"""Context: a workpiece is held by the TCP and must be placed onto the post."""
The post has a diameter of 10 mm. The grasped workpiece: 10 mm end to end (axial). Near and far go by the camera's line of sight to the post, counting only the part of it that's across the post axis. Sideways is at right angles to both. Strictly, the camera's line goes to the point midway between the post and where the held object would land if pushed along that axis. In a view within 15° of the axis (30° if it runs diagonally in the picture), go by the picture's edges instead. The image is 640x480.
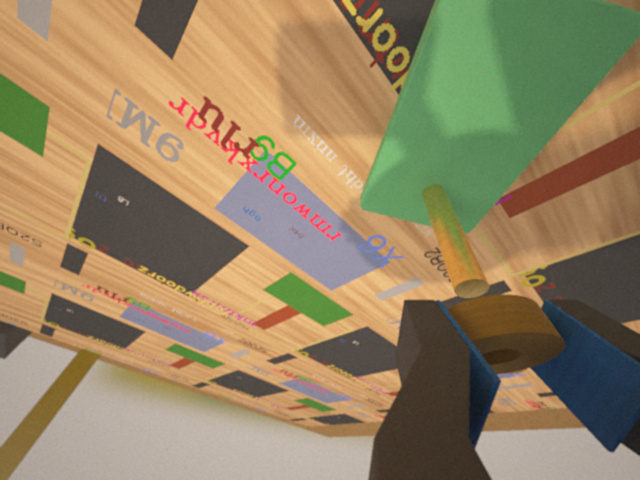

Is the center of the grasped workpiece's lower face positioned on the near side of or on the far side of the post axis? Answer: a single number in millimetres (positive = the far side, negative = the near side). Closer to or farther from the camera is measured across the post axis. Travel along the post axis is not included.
1.1

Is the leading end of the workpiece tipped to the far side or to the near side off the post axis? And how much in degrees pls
Near side, 4°

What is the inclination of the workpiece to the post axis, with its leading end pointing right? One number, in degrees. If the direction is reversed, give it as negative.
-4

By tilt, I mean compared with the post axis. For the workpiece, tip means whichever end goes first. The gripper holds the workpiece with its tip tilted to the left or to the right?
The tip is tilted to the left.
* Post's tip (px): (471, 288)
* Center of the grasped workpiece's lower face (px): (481, 321)
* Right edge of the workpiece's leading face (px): (539, 308)
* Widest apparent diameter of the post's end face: 36 px
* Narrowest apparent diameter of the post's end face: 18 px
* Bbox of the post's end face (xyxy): [454, 279, 489, 297]
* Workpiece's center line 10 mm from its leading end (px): (498, 357)
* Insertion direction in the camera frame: [0.12, -0.68, 0.73]
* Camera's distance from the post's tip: 9.4 cm
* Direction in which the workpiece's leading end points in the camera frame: [0.02, -0.70, 0.72]
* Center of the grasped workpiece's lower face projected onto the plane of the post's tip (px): (469, 291)
